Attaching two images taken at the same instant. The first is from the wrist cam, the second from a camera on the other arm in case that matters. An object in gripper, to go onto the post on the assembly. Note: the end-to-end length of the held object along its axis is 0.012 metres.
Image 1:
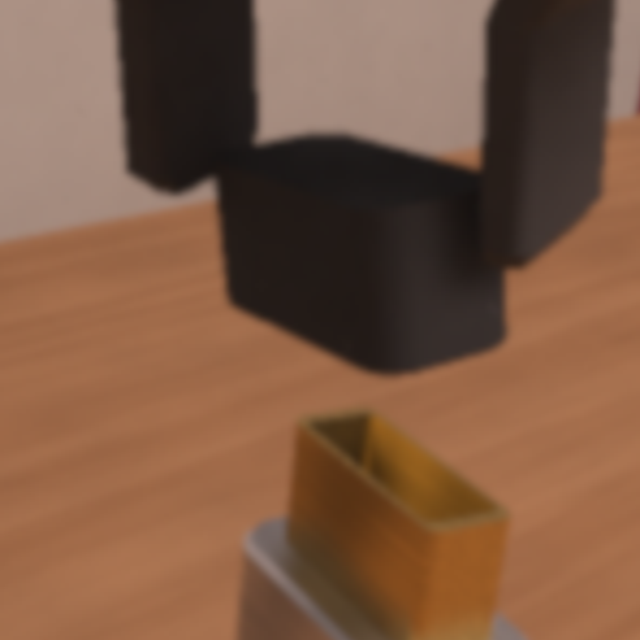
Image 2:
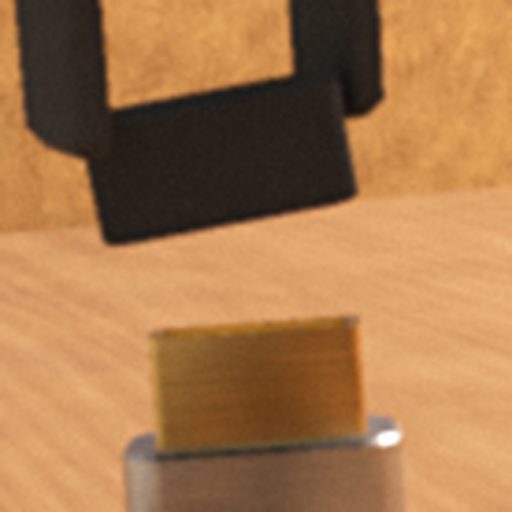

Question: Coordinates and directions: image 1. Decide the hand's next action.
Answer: Tilt the object's top 10° to the right, pivoting on its lower end. Shift the object 4.7 mm to the right and 1.6 mm further from the camera. Then guide it straight on.

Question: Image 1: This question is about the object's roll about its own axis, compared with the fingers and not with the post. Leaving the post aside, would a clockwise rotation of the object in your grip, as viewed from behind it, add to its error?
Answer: Yes
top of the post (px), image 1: x=398, y=464
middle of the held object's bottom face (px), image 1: x=359, y=320
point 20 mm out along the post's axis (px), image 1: x=428, y=237
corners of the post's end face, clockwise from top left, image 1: x=291, y=417, x=370, y=405, x=517, y=516, x=432, y=533
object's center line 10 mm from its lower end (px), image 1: x=350, y=198
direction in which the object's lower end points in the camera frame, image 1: [0.08, 0.93, 0.36]
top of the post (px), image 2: x=254, y=327
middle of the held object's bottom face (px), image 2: x=231, y=213
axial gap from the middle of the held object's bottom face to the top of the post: 13.0 mm
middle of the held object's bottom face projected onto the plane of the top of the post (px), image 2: x=240, y=334
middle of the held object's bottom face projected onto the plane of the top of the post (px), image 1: x=342, y=465

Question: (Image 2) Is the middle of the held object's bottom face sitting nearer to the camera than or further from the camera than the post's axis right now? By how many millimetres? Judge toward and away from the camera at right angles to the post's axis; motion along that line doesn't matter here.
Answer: nearer, 4.7 mm

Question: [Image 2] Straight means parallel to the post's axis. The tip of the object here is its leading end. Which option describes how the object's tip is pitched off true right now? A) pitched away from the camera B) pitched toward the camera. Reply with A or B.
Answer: A

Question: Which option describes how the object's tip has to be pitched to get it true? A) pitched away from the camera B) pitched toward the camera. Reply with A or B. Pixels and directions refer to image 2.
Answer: B
